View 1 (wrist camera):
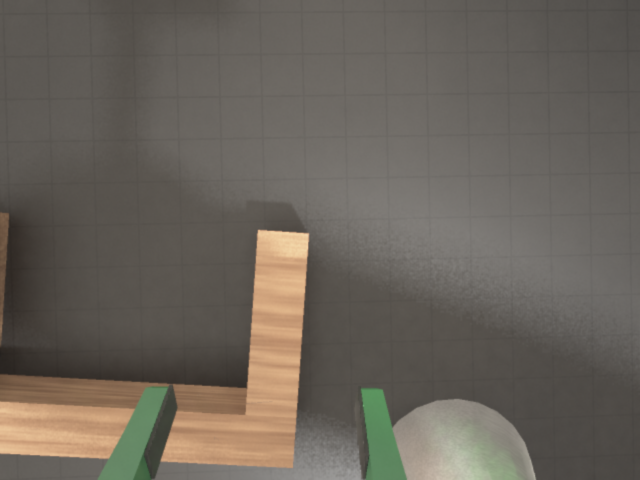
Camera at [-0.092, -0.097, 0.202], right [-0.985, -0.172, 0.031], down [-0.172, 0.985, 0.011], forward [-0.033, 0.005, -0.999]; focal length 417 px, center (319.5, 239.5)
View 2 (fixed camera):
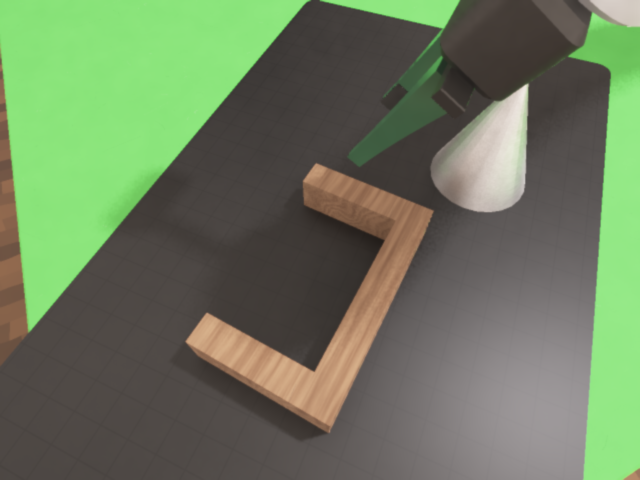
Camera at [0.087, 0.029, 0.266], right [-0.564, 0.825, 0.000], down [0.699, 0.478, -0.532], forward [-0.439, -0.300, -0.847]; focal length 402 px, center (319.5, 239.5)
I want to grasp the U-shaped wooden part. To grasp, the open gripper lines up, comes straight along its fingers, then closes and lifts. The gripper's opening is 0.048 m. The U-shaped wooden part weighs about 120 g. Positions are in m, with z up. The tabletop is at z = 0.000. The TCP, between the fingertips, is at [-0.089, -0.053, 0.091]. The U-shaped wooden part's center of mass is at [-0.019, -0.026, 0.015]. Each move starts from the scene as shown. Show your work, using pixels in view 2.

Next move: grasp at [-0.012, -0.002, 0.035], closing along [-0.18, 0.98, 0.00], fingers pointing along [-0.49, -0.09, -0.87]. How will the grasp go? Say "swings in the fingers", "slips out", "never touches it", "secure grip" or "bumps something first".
Open fingertips: [332, 289] and [406, 318]
Their height above the table: 0.035 m
Way in: clear.
Between the pads: nothing. They close 0.004 m short of it.
Answer: never touches it

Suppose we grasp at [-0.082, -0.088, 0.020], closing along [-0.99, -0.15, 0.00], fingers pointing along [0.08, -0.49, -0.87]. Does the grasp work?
Open fingertips: [305, 208] and [331, 165]
Their height above the table: 0.020 m
Way in: clear.
The fingers overlap it by 0.014 m from their tips.
Width at the pads: 0.020 m
Once gripped, the pads press on it head-on.
Weight: about 120 g
Center of mass: [340, 289]
The pads can hold that.
Answer: Yes

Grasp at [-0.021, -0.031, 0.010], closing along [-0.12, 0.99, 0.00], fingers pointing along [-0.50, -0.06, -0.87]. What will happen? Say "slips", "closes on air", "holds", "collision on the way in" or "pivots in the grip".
Open fingertips: [306, 272] and [367, 301]
Their height above the table: 0.010 m
Way in: a finger hits the U-shaped wooden part at [361, 310].
Answer: collision on the way in

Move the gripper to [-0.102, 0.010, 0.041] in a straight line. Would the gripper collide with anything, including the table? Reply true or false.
Path of the gripper's tip: [371, 129] to [451, 209]
Height above the table: 0.091 m to 0.041 m
Nothing is in the way.
Answer: false

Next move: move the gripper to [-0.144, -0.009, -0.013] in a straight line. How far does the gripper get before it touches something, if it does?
Path of the gripper's tip: [371, 129] to [434, 204]
Height above the table: 0.091 m to -0.013 m
After 0.072 m, a finger hits the U-shaped wooden part at [405, 204].
Answer: About 0.072 m

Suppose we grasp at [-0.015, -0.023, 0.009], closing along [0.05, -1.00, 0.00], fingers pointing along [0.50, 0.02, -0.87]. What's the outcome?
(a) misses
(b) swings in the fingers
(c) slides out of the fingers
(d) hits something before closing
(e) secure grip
Open fingertips: [311, 281] and [371, 315]
Their height above the table: 0.009 m
Way in: a finger hits the U-shaped wooden part at [388, 284].
Answer: d

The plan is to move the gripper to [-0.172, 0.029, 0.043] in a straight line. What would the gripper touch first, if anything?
Path of the gripper's tip: [371, 129] to [514, 157]
Height above the table: 0.091 m to 0.043 m
After 0.078 m, a finger hits the steel cone at [498, 113].
Answer: The steel cone

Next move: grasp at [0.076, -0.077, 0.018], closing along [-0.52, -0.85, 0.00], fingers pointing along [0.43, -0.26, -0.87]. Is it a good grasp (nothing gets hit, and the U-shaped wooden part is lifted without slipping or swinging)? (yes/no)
Open fingertips: [178, 326] and [197, 398]
Their height above the table: 0.018 m
Way in: clear.
The fingers overlap it by 0.016 m from their tips.
They meet a corner or a slope.
That's too steep for friction to hold.
Answer: no
